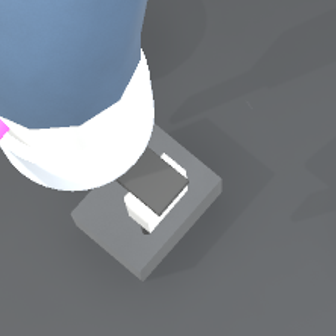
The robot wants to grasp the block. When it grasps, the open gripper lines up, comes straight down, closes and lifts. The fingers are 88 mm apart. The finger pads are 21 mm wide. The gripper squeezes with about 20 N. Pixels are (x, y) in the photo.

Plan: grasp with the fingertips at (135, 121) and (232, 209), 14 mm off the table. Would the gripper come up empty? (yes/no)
no
